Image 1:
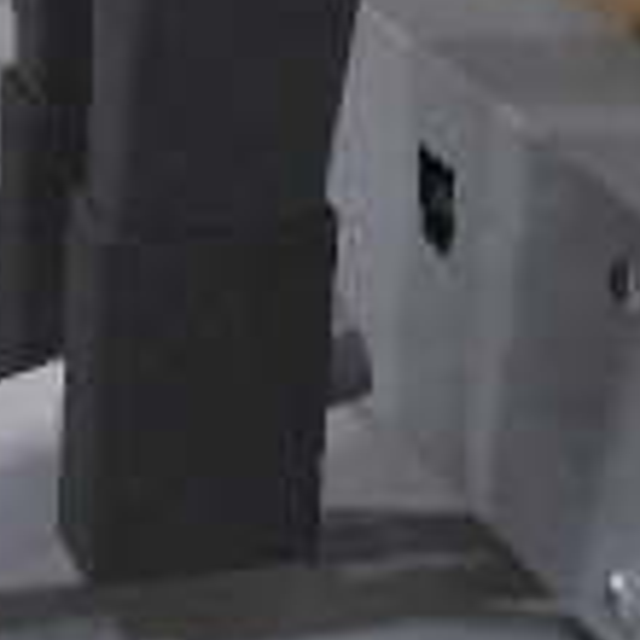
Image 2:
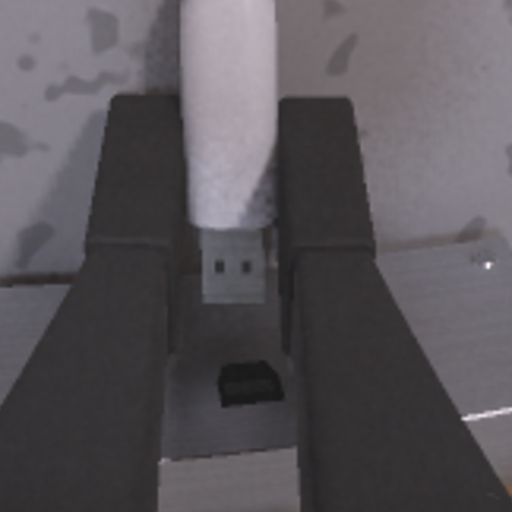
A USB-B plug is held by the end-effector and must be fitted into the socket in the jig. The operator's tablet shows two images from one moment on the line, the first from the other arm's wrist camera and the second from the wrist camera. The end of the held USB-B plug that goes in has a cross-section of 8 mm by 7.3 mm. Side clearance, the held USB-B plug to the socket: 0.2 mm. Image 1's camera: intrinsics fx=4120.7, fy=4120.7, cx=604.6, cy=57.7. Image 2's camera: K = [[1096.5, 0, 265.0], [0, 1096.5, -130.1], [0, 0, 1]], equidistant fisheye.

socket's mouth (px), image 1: [436, 203]
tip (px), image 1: [353, 339]
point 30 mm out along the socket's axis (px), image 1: [72, 237]
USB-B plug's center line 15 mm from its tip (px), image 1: [179, 405]
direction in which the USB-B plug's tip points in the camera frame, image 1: [0.90, -0.33, 0.26]
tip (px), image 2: [233, 292]
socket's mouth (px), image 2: [248, 383]
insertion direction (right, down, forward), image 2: [-0.02, 0.93, 0.36]
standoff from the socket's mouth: 7 mm
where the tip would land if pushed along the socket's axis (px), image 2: [233, 328]
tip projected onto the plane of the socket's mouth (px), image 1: [436, 330]

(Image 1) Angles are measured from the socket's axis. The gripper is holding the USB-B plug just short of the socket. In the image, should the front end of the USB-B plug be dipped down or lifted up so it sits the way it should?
down

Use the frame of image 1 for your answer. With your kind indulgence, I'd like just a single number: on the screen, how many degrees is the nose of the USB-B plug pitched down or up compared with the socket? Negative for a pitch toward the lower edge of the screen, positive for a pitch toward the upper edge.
+15°

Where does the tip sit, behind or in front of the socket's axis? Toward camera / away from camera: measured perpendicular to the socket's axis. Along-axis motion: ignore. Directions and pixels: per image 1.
behind

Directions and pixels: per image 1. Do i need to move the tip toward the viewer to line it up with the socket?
yes

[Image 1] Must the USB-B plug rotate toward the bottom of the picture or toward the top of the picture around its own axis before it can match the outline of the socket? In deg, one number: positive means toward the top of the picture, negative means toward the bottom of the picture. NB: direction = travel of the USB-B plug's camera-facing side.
9

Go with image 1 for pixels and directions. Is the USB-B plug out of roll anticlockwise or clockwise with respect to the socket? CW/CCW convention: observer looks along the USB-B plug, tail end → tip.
clockwise

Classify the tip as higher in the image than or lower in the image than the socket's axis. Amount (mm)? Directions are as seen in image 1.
10 mm lower

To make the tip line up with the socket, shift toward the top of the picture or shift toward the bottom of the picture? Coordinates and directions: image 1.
up

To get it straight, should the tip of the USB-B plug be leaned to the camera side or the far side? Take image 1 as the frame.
Lean it 6° to the far side.
